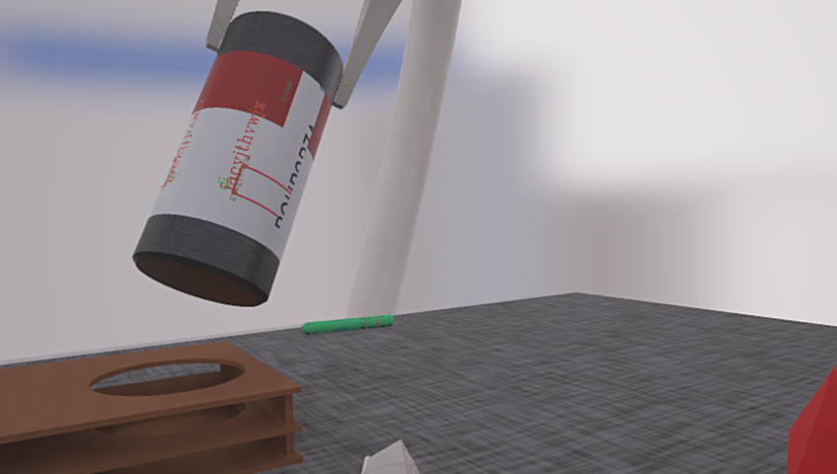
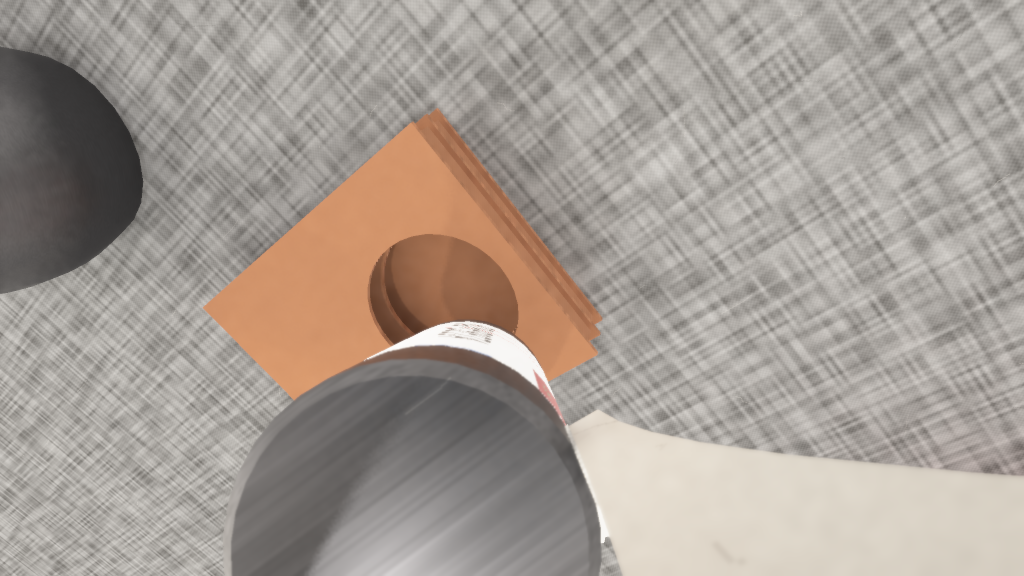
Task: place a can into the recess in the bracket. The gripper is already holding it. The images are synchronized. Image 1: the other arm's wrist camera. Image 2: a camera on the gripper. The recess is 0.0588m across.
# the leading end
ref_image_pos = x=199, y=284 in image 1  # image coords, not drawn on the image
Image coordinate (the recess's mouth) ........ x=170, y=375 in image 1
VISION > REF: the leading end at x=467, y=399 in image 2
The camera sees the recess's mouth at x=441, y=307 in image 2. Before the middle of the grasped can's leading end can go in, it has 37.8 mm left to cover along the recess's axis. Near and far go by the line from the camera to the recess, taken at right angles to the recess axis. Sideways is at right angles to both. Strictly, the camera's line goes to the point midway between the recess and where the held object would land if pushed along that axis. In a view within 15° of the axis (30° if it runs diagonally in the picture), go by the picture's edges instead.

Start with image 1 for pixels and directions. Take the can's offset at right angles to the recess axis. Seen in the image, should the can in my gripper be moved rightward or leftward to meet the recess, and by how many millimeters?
Leftward, 12 mm
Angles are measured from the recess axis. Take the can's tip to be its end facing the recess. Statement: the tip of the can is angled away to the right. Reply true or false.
false
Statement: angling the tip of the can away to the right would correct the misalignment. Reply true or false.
true
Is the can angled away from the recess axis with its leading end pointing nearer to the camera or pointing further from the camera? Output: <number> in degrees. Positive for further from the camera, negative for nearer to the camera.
-19
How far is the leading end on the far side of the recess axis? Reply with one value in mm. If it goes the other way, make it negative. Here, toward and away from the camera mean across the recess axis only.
-19
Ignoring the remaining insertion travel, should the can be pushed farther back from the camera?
Yes.
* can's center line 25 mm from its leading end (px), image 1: x=221, y=225
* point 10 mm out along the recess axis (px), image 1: x=169, y=350
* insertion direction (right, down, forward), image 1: [0.02, 1.00, 0.05]
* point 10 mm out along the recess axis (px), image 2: x=433, y=320
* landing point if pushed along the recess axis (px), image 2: x=493, y=339
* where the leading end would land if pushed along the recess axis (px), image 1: x=203, y=383
